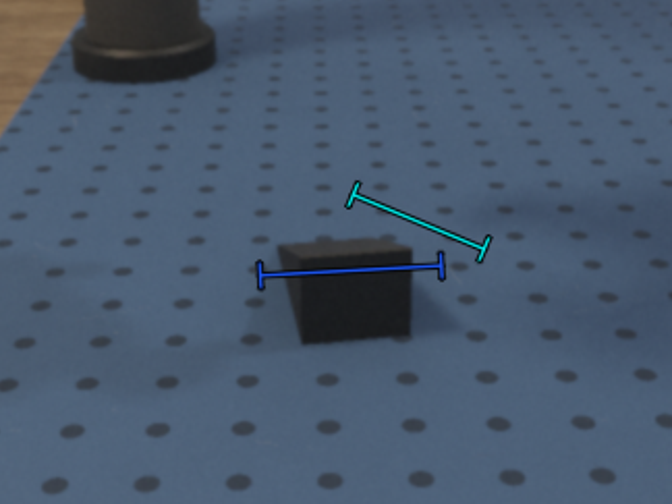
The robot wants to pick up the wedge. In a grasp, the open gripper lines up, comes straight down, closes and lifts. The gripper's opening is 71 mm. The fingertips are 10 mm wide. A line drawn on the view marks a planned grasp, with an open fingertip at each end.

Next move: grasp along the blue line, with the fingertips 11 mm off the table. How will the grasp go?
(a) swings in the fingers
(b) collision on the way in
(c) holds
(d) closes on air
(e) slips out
c
